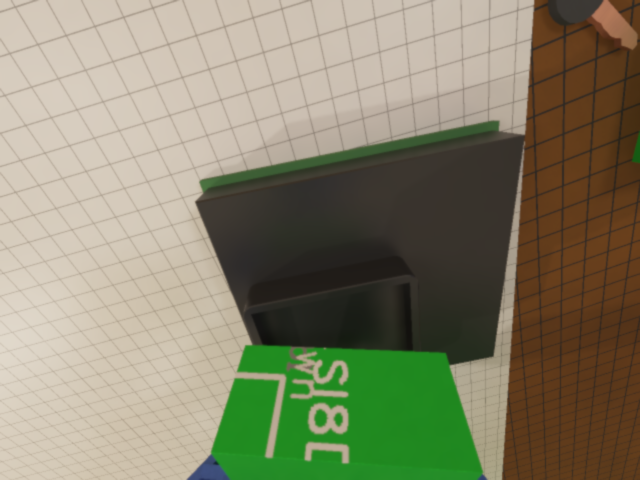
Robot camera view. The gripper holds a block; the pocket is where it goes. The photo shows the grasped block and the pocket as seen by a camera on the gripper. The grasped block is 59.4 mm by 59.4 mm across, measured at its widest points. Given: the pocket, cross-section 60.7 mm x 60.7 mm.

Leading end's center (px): (342, 396)
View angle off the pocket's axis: 49°
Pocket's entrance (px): (342, 354)
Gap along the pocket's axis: 19.0 mm
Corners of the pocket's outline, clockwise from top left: (250, 314), (410, 282), (414, 386), (288, 412)

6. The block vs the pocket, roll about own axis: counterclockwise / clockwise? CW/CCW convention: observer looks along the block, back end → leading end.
Clockwise

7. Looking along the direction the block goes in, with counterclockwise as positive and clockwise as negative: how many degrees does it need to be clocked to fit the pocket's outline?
8°

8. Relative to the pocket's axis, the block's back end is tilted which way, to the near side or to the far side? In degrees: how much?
Far side, 9°
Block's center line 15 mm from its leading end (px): (341, 445)
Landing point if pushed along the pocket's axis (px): (335, 354)

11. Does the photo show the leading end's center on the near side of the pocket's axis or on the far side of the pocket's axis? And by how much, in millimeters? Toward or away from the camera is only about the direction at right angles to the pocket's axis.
Near side, 0.9 mm

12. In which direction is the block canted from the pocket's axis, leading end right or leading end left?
Right

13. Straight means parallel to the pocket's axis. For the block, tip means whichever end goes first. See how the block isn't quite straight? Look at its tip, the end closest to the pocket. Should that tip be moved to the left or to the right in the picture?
Left
